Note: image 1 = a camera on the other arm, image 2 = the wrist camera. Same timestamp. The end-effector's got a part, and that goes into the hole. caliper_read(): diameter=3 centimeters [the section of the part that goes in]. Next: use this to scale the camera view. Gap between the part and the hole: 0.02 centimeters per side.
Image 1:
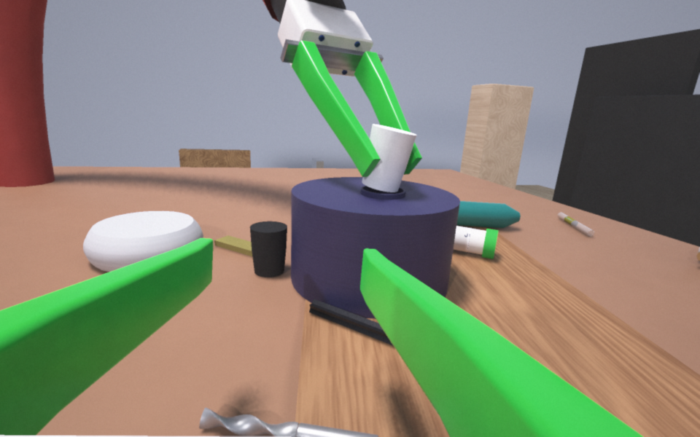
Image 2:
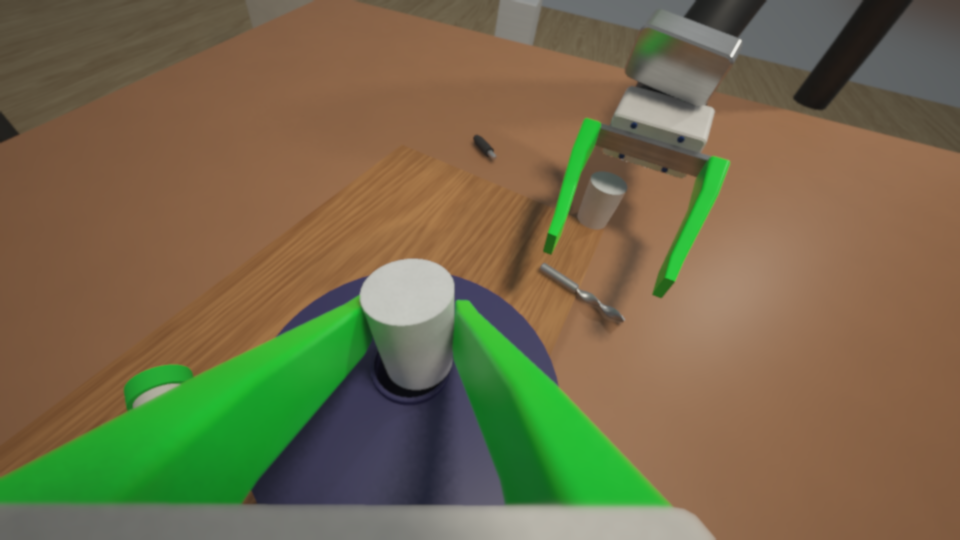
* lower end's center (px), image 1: [379, 186]
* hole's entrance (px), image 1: [383, 189]
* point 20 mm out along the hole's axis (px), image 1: [385, 162]
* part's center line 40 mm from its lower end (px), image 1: [393, 131]
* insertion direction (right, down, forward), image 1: [-0.05, 0.96, 0.29]
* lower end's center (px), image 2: [419, 360]
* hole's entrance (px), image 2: [411, 362]
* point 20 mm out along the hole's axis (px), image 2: [411, 337]
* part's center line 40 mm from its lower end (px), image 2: [408, 292]
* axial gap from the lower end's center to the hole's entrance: 2.5 mm
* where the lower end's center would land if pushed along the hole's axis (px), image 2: [419, 362]
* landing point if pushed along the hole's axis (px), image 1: [379, 189]
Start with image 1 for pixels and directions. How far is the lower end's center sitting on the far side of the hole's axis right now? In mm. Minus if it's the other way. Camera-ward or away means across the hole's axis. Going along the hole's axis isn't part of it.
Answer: -2.1
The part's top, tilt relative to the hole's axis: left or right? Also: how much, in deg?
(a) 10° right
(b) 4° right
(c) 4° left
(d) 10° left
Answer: a
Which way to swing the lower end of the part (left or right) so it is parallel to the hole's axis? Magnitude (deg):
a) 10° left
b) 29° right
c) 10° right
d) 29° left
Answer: c
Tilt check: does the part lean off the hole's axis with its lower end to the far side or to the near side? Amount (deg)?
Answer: far side, 1°
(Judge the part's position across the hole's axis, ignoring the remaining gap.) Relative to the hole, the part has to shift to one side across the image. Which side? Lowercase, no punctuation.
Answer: right
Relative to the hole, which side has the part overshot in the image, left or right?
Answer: Left
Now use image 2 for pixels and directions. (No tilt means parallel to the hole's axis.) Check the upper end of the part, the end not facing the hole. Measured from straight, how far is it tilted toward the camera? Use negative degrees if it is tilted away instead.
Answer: -7°
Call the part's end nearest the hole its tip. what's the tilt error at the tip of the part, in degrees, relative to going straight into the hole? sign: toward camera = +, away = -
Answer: +7°
